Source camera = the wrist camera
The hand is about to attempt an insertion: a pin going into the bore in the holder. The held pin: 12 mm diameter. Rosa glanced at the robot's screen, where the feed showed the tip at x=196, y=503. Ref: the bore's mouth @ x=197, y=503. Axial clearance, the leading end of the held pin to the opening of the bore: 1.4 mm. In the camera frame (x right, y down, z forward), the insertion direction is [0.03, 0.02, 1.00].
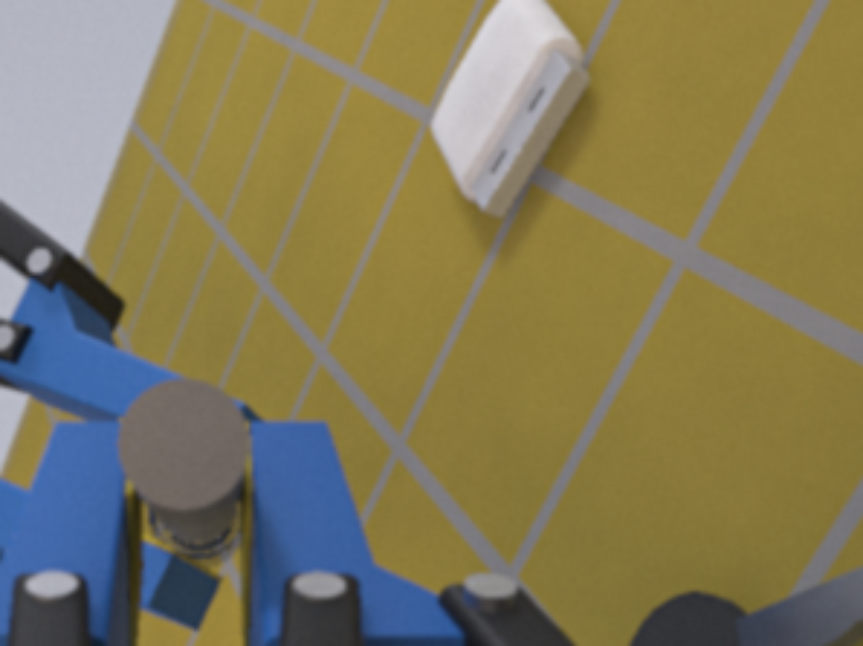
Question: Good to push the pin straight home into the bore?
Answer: Yes. It's lined up and straight, so guide it straight in.

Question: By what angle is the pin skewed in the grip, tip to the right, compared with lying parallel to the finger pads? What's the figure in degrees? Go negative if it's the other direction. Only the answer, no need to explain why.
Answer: 0

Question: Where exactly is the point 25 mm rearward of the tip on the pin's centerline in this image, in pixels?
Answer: x=194, y=490

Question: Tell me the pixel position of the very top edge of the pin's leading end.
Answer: x=196, y=463

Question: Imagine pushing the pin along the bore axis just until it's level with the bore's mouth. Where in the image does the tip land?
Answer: x=197, y=503

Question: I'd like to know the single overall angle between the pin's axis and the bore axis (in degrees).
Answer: 0

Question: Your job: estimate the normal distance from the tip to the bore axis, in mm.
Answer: 0.1
